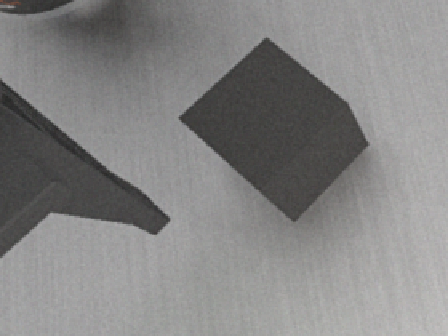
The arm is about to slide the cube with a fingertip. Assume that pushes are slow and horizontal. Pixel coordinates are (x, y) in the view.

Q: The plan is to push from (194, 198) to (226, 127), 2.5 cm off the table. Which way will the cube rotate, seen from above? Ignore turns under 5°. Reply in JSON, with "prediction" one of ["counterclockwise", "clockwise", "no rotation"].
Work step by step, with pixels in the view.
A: In the view, it goes mostly up.
The center of mass is at (280, 132). Projected to the push's height, it's at (277, 128).
The push's line passes left of the center of mass.
Pushing up, left of the center of mass, turns it clockwise.
Answer: {"prediction": "clockwise"}
